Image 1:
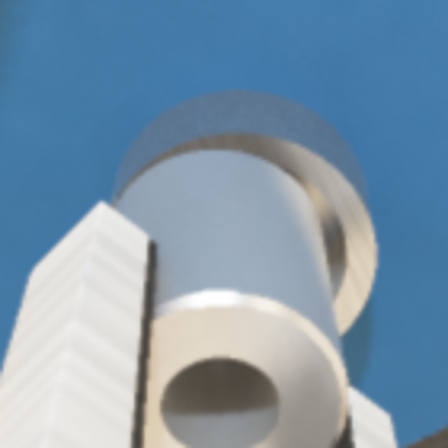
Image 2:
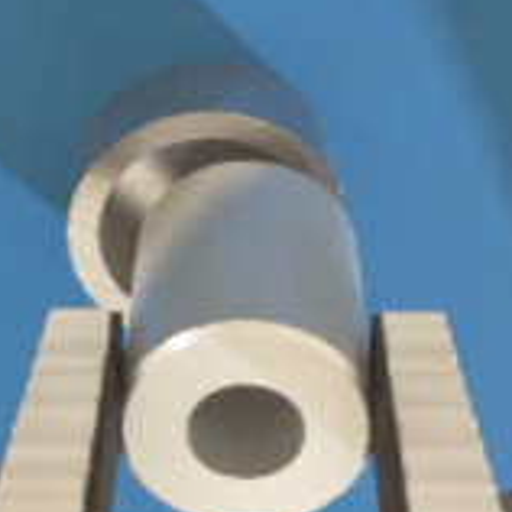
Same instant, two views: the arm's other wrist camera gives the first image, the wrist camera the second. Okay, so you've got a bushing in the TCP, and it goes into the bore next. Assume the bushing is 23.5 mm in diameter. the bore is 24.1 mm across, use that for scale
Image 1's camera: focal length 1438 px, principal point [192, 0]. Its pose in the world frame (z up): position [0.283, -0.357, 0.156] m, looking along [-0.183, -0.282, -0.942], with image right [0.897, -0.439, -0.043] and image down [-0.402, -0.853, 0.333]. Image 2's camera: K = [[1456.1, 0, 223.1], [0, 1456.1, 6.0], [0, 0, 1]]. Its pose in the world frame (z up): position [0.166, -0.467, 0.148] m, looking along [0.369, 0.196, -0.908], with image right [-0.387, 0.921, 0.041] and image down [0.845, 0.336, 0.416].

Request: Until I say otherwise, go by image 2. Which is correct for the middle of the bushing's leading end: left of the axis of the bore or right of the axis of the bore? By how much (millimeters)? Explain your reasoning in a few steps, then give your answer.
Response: Leading end at [247, 255], bore at [208, 234]
Gap along the axis ≈ 3.2 mm
Pushed straight in, it lands at [245, 238]
Its miss has a component of 36.7 px right
Scale that way ≈ 9.16 px/mm
Offset = 36.7 / 9.16 = 4.0 mm
=> right, 4.0 mm
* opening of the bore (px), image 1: [238, 257]
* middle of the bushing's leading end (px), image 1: [214, 246]
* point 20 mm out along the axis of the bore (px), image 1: [236, 359]
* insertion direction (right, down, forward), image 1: [0.04, -0.33, 0.94]
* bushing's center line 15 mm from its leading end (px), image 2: [246, 343]
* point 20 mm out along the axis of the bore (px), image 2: [214, 350]
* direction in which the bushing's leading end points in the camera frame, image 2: [0.02, -0.42, 0.91]
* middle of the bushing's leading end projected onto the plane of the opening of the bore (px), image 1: [215, 231]

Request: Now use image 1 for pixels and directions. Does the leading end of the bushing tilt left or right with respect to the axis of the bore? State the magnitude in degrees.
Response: left, 3°

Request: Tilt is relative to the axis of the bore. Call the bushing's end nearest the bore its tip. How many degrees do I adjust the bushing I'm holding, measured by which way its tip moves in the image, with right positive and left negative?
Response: 3°
